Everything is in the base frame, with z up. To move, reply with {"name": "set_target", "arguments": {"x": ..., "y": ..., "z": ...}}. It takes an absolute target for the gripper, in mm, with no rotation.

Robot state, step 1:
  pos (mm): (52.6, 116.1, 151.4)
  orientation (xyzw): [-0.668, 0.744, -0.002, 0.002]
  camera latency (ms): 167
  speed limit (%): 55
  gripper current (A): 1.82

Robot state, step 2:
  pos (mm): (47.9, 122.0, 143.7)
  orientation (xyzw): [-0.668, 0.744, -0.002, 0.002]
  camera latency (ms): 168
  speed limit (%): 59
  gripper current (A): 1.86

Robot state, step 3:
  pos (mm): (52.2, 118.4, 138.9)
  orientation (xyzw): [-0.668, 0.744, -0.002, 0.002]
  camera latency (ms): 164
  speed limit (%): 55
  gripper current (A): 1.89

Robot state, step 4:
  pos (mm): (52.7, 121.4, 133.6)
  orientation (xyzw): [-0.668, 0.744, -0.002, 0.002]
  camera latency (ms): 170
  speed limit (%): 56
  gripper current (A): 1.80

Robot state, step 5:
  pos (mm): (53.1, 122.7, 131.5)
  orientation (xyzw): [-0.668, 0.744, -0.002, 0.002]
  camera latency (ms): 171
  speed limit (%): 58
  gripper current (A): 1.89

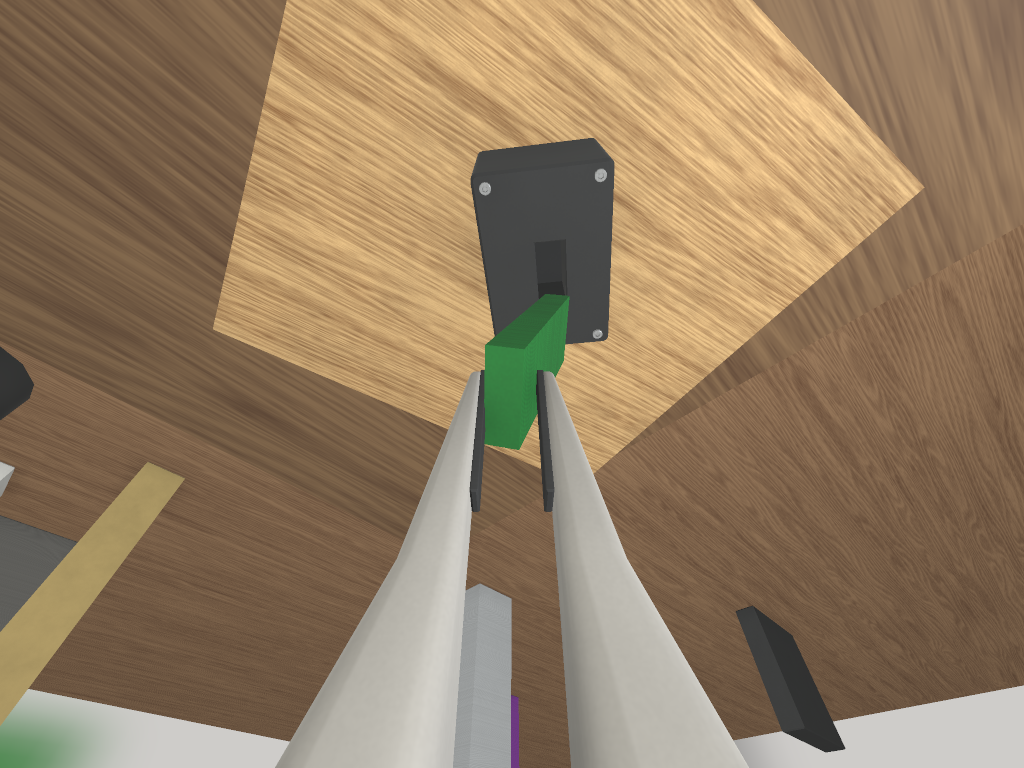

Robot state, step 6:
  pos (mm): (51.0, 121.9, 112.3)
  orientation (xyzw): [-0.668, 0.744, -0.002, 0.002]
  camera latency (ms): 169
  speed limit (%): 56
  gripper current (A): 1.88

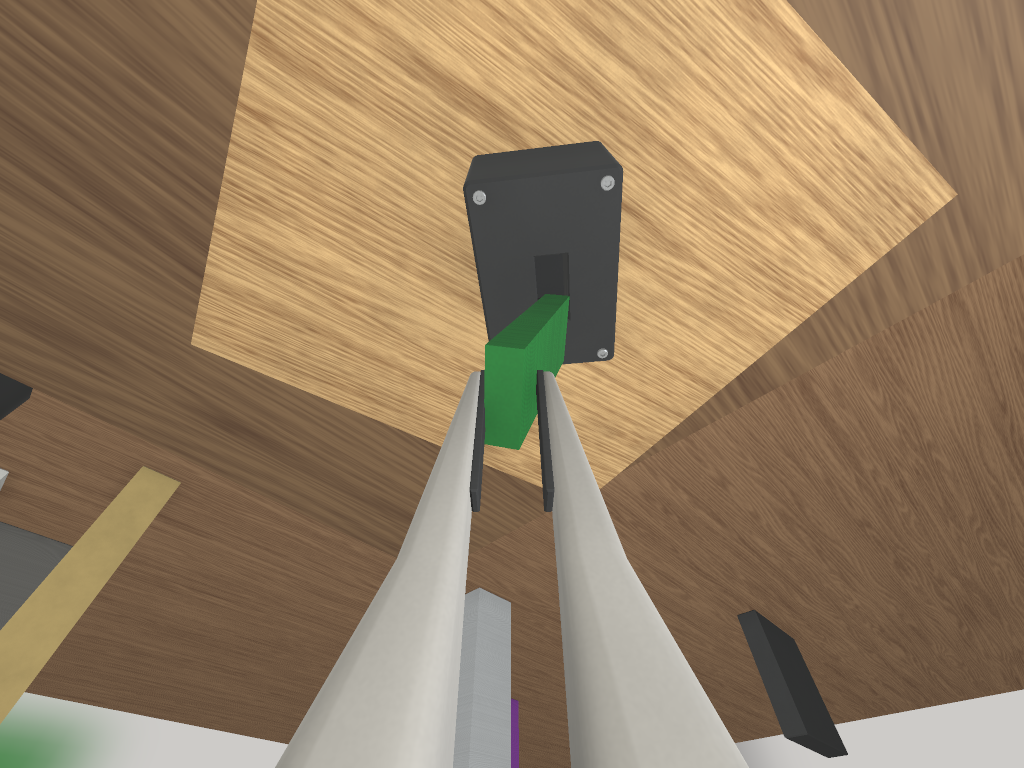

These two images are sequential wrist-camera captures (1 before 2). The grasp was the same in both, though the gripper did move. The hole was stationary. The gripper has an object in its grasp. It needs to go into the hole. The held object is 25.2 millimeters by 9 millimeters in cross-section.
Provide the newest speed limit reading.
56%

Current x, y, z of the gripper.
(51.0, 121.9, 112.3)

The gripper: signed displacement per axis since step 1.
(-1.6, 5.8, -39.1)
